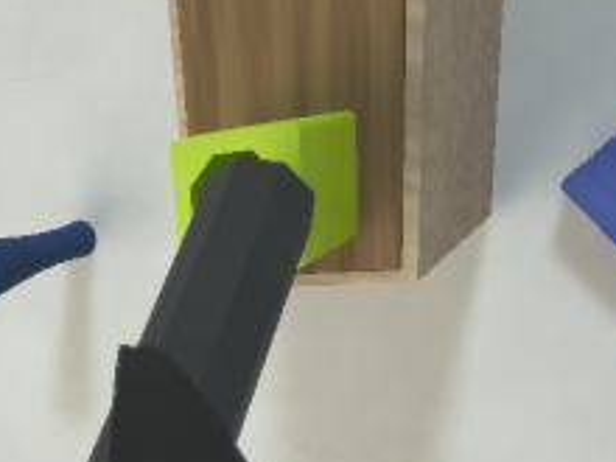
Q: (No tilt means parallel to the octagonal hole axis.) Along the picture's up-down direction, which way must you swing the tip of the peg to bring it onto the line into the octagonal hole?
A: Downward
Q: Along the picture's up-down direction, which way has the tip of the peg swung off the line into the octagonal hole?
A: Upward
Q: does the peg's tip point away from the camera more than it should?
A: no
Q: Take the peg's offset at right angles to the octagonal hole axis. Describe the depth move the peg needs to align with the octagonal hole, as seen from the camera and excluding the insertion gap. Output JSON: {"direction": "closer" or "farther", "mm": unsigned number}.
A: {"direction": "farther", "mm": 9.3}
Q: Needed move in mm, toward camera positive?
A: -9.3 mm
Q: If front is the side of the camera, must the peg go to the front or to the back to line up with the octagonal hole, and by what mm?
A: To the back, 9.3 mm.
